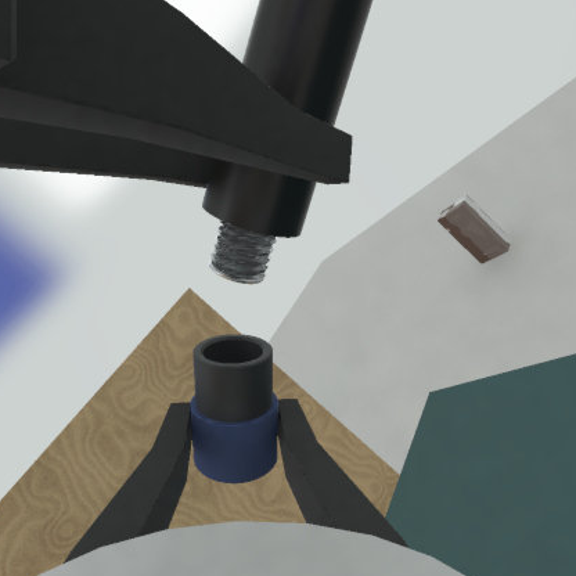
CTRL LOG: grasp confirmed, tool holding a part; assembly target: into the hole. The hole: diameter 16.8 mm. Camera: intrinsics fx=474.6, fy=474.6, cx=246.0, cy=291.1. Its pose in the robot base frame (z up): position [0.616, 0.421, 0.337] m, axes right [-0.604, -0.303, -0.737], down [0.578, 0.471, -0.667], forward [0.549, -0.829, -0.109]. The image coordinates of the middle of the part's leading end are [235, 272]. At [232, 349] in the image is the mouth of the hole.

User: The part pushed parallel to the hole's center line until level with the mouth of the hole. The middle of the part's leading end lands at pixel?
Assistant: [237, 346]
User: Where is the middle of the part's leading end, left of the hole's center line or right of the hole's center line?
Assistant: Right
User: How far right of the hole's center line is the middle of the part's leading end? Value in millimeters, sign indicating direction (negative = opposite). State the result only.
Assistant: 1.3
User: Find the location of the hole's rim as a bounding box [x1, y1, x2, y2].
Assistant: [202, 337, 262, 362]
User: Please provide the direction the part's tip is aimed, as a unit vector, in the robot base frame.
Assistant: [0.88, 0.20, -0.43]
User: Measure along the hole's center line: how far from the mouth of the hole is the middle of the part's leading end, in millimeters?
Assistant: 21.9 mm
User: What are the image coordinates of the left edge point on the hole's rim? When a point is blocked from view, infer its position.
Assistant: [202, 349]
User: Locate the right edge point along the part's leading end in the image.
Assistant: [261, 278]
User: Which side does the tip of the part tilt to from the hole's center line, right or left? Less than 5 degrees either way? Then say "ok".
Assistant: Left
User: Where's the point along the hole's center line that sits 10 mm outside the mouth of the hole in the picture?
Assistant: [231, 315]
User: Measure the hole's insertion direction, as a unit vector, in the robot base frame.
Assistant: [0.71, 0.19, -0.68]
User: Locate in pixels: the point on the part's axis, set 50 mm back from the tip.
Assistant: [293, 75]
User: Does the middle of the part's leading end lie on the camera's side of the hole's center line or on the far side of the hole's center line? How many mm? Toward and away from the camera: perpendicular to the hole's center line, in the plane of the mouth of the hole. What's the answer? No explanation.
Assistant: Far side, 1.3 mm
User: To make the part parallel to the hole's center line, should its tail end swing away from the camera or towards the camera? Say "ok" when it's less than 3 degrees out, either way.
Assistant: Away
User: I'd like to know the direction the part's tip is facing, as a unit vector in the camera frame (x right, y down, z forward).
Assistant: [-0.27, 0.89, 0.37]
